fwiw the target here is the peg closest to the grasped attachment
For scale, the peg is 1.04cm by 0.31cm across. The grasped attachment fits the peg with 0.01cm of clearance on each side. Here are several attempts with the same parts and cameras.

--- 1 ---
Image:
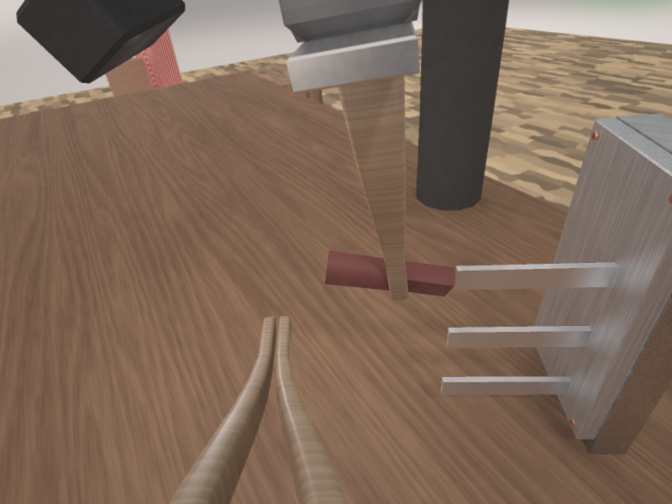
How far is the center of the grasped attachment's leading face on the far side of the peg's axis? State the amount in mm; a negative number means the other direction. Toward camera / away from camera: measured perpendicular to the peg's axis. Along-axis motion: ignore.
+1

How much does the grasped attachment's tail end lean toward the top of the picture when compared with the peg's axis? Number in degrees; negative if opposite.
+9

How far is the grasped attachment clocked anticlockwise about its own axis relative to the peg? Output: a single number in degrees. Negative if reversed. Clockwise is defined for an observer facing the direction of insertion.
-32

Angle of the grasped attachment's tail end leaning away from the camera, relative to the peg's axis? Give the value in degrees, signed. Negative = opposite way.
-3

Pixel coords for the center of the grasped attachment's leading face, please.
(449, 282)

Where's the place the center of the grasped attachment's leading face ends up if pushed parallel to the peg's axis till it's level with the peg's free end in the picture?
(455, 282)

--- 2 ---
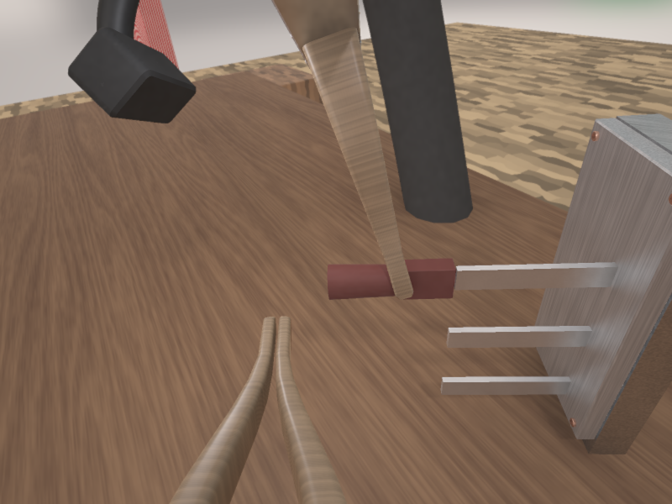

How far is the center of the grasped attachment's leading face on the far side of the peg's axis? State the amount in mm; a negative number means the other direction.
0

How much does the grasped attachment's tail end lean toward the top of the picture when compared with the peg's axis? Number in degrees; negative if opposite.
0

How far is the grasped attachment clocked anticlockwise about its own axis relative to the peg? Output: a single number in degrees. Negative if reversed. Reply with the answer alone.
0

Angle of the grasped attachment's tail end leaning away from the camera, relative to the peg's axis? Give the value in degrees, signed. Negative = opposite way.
0

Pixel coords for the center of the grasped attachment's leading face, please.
(452, 278)

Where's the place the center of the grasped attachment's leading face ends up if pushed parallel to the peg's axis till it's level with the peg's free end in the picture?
(455, 278)

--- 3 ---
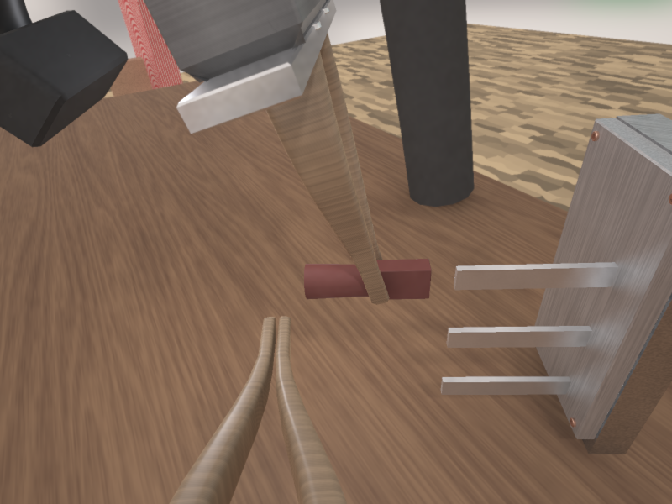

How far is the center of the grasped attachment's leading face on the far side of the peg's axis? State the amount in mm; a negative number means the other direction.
0

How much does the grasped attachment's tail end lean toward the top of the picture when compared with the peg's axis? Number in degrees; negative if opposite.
0

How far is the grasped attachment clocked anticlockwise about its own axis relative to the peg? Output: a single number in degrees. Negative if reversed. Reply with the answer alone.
0

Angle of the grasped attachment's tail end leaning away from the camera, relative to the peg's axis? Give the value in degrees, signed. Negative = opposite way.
0

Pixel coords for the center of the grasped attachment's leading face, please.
(429, 278)

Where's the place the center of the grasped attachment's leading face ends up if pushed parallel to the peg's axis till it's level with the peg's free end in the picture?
(455, 278)

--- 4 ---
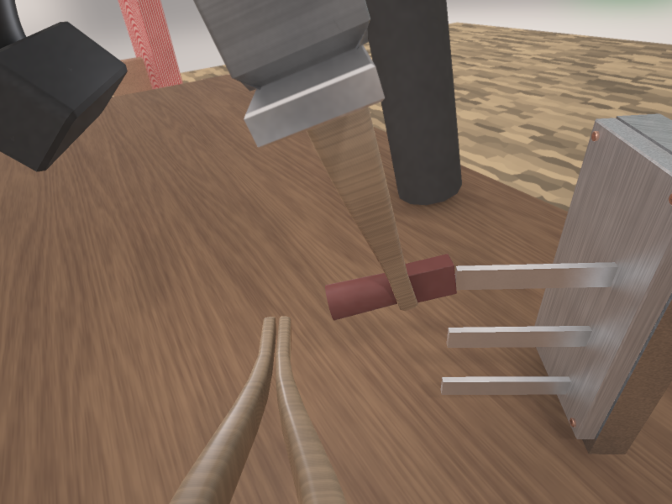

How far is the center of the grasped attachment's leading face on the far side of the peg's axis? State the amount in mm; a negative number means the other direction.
-4

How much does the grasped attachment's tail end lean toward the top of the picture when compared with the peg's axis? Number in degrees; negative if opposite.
-12

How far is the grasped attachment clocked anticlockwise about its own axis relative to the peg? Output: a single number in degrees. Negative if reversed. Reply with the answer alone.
0

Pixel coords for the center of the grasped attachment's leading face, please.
(452, 273)

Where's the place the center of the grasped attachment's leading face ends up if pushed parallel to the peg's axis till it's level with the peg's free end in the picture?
(457, 273)
